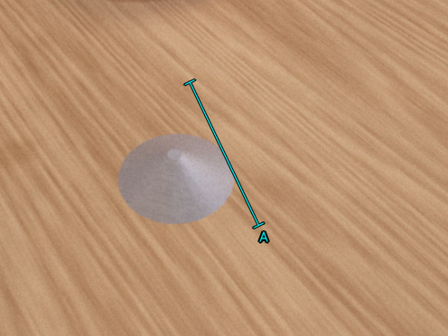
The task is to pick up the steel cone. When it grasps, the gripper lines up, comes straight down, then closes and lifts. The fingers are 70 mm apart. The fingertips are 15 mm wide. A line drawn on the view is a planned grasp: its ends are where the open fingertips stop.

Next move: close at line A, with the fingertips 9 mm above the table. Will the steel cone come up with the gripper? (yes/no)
no
